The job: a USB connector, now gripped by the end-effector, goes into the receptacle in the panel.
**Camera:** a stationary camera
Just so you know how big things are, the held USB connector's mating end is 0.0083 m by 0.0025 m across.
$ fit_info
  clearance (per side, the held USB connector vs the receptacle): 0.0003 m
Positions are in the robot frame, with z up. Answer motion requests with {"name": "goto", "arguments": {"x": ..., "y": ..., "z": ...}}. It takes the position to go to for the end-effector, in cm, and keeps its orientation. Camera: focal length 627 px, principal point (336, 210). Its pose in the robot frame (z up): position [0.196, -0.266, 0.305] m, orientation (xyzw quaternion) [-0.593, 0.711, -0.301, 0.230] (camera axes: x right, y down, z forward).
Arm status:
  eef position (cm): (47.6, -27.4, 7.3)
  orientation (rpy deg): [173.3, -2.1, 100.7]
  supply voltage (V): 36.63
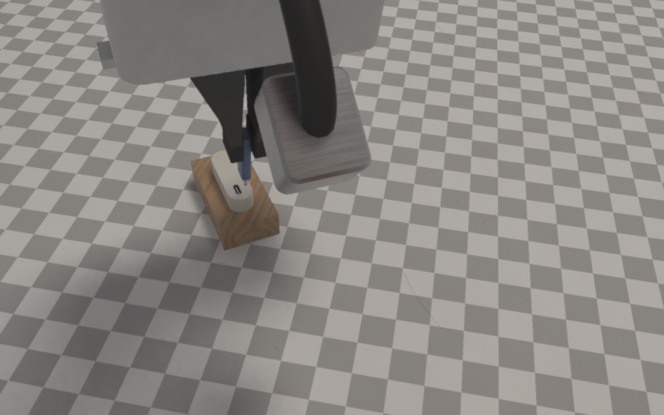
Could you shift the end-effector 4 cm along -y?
{"name": "goto", "arguments": {"x": 47.6, "y": -31.4, "z": 7.3}}
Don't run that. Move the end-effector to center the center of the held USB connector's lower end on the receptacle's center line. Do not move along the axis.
{"name": "goto", "arguments": {"x": 48.4, "y": -26.9, "z": 7.3}}
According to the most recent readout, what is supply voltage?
36.63 V
